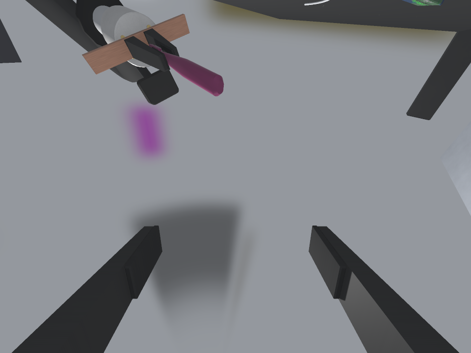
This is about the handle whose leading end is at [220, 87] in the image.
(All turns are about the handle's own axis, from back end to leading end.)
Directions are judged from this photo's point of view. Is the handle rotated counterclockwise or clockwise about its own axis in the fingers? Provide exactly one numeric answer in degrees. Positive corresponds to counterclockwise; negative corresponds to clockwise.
-21.2
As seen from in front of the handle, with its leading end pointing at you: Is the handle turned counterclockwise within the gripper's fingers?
no
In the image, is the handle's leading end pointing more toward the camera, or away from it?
toward
